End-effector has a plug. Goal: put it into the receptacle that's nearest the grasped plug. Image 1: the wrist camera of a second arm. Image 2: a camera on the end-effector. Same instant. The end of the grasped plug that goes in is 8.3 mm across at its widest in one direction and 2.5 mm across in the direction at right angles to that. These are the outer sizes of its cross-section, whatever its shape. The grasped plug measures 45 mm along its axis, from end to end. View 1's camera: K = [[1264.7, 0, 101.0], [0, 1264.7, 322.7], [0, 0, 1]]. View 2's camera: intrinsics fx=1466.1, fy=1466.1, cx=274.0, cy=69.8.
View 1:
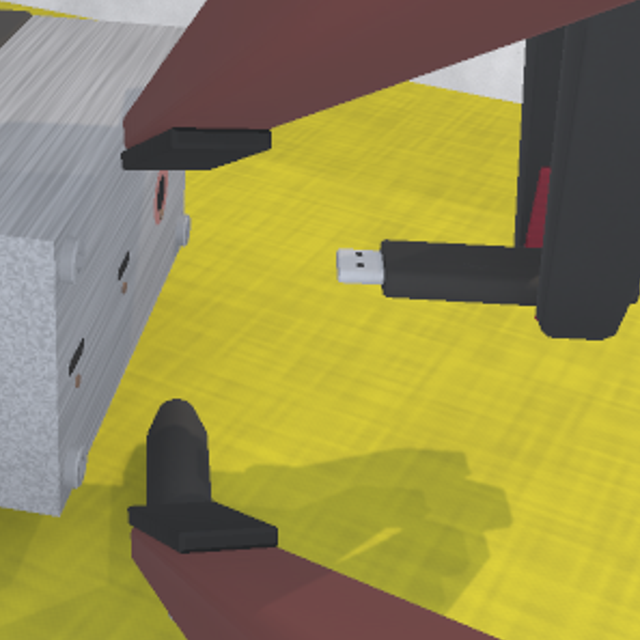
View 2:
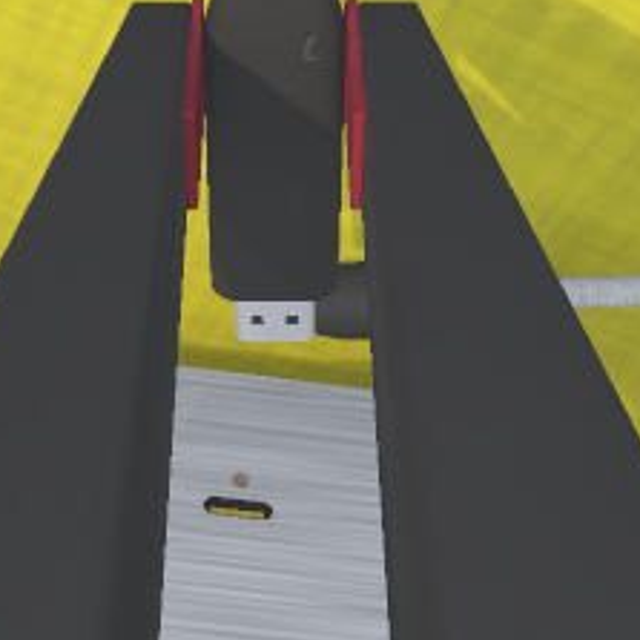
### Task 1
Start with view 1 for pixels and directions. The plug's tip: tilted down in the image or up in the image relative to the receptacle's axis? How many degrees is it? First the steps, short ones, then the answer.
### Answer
Tip at (337, 265)
30 mm back along its center line: (532, 276)
If it were straight, that would be at (535, 288)
The difference has a component of 12.0 px up in the image
At about 6.49 px/mm, that's 12.0 / 6.49 = 1.8 mm
Its tail end leans asin(1.8 / 30) = 3° that way, so its tip points down in the image
Answer: down, 3°

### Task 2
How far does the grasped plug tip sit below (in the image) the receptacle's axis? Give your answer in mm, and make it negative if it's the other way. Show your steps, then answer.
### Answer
Tip at (337, 265), receptacle at (123, 265)
Gap along the axis ≈ 34.7 mm
Pushed straight in, it lands at (124, 240)
Its miss has a component of 25.6 px up in the image
Scale that way ≈ 6.07 px/mm
Offset = 25.6 / 6.07 = 4.2 mm
Answer: -4.2

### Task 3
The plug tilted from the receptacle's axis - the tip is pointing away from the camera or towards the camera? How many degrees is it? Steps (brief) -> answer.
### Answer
If it were straight, the plug would be seen about 88° from end-on
It's seen about 95° from end-on
Its tail end leans 95 - 88 = 7° away from the camera, so its tip points towards the camera
Answer: towards, 7°

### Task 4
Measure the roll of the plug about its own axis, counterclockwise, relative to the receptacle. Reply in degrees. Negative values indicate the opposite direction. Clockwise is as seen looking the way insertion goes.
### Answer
+2

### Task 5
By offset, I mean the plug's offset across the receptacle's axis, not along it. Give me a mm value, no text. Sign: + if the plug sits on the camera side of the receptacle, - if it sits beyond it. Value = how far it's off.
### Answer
1.9

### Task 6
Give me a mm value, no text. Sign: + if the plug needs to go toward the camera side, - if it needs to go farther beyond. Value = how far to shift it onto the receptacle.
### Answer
-1.9
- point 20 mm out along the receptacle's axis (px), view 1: (243, 280)
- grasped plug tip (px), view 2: (274, 334)
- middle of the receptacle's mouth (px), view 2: (238, 508)
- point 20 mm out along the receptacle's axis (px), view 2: (260, 396)
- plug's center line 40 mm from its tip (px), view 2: (274, 14)
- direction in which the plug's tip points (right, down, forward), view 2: [0.00, 0.82, 0.57]
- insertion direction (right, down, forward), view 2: [-0.14, 0.81, 0.57]
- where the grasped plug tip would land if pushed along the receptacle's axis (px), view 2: (233, 539)
